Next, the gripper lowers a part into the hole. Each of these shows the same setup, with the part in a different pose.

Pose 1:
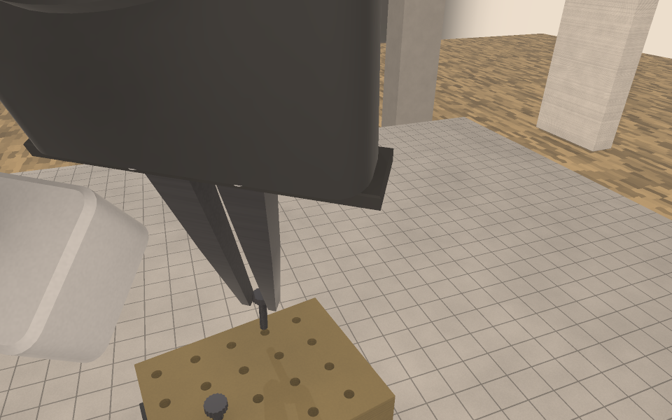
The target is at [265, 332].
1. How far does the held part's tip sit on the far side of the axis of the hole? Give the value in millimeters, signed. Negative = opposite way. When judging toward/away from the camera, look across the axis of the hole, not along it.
-3.8
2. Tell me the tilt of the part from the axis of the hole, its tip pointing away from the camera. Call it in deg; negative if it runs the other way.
0
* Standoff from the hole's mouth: 7.2 mm

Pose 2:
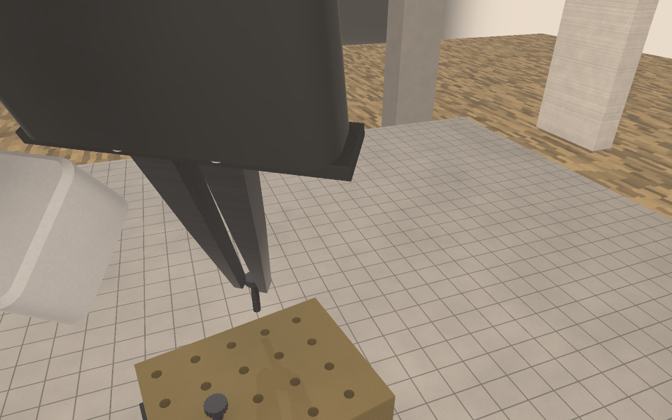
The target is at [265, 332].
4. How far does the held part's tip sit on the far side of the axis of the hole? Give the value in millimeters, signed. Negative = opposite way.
6.3
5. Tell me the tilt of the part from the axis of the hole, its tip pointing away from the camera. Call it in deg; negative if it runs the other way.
0
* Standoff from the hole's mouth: 10.0 mm

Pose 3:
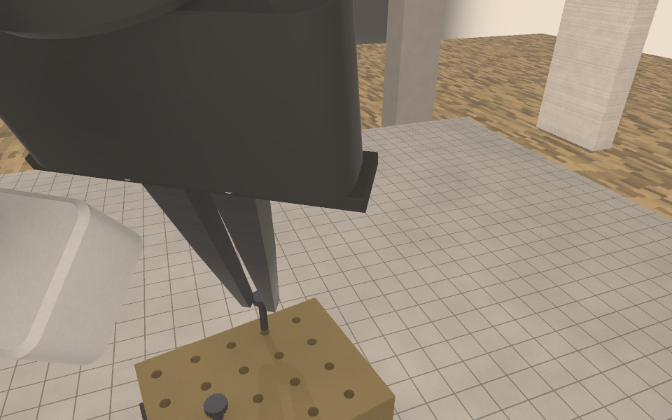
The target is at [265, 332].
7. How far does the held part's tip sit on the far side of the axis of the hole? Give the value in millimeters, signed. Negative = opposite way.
0.0
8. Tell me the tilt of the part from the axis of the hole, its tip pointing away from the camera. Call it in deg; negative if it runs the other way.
0
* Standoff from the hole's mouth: 2.8 mm

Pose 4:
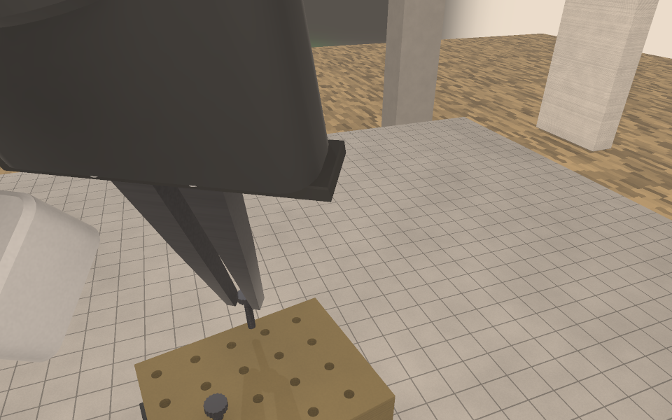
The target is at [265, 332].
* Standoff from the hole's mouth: 4.9 mm

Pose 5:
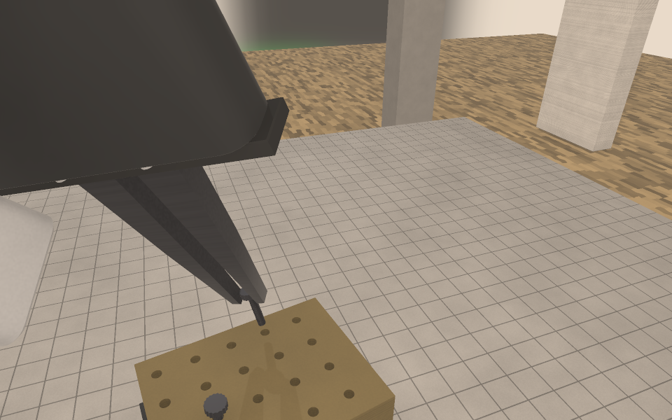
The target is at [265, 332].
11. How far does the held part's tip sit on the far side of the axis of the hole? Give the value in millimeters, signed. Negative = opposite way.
-0.9
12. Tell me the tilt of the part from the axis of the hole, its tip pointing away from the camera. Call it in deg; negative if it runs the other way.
-6
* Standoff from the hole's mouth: 7.0 mm
